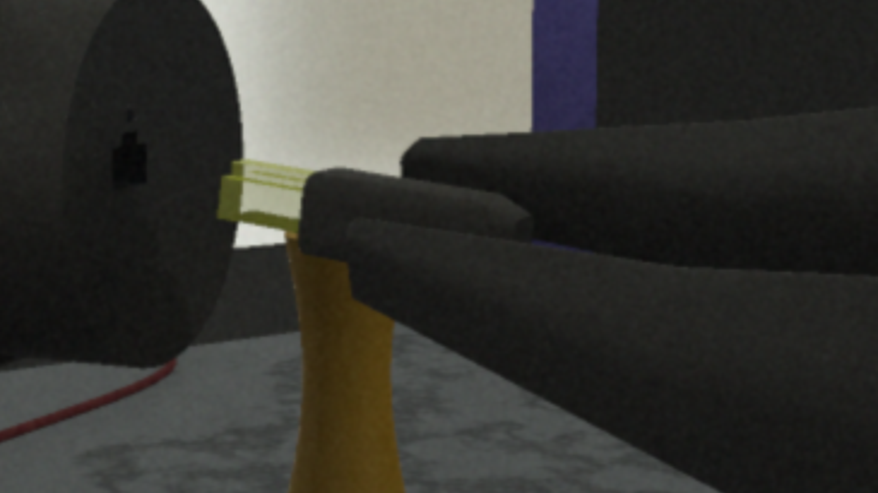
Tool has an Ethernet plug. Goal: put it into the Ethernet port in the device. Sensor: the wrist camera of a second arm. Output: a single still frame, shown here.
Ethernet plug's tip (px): [236, 193]
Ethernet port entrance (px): [129, 166]
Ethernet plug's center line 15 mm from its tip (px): [319, 209]
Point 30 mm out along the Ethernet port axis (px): [297, 172]
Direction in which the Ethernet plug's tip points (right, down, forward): [-0.89, -0.15, 0.42]
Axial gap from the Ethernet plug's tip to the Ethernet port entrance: 18.8 mm
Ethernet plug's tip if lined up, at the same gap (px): [233, 170]
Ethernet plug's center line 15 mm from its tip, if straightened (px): [322, 197]
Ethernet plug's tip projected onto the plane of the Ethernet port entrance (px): [133, 189]
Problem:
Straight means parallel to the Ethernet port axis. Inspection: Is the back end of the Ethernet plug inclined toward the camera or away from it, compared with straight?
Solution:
The back end is inclined 3° toward the camera.
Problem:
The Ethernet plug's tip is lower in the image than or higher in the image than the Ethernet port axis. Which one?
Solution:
Lower
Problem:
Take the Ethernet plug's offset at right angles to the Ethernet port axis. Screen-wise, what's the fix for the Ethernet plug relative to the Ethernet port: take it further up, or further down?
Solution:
Take it further up on the screen.
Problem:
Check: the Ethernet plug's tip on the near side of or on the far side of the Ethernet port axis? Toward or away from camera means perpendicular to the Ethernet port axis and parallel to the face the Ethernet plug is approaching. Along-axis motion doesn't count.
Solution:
Far side
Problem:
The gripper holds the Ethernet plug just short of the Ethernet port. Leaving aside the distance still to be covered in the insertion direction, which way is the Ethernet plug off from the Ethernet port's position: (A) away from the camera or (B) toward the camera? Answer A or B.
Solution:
A
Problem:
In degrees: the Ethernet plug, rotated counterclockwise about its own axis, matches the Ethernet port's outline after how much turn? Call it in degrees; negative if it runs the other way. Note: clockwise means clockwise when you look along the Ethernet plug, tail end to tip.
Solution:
0
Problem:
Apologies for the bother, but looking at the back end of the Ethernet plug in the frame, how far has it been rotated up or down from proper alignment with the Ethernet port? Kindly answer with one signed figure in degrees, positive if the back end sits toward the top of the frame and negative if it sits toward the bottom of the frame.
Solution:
-7°
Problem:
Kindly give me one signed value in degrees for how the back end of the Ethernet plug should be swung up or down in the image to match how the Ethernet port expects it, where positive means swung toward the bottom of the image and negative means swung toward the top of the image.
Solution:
-7°
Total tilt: 8°
